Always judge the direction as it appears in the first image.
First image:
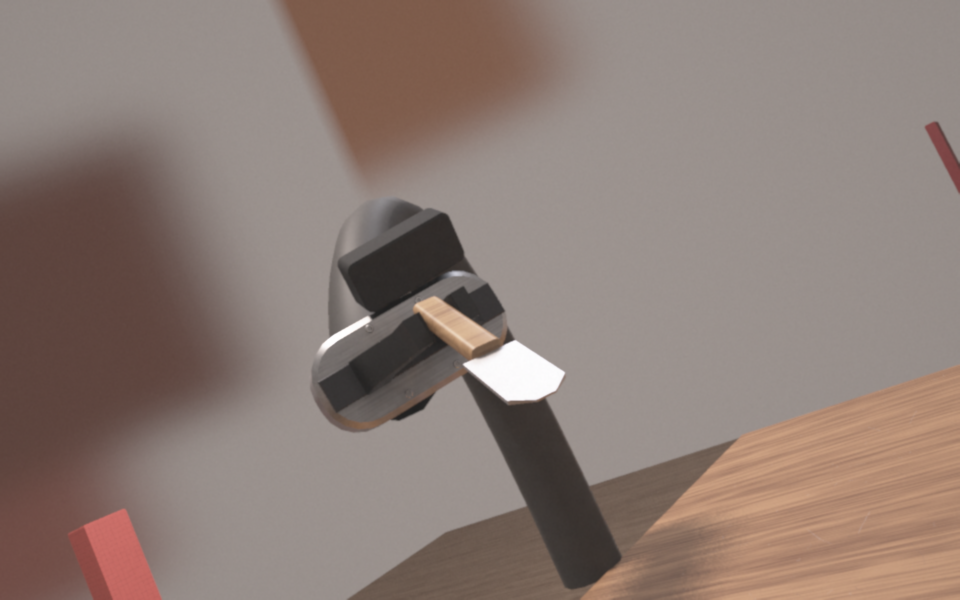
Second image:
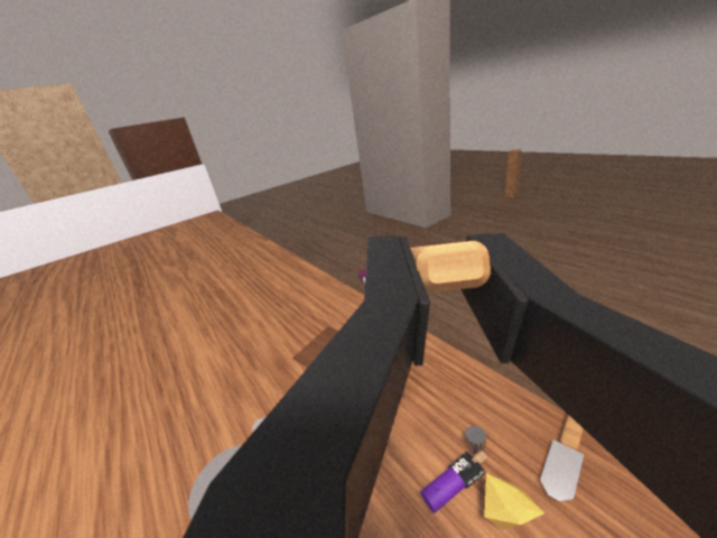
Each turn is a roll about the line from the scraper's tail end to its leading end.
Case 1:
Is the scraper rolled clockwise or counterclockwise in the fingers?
Clockwise

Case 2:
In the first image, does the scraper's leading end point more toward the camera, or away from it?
Toward
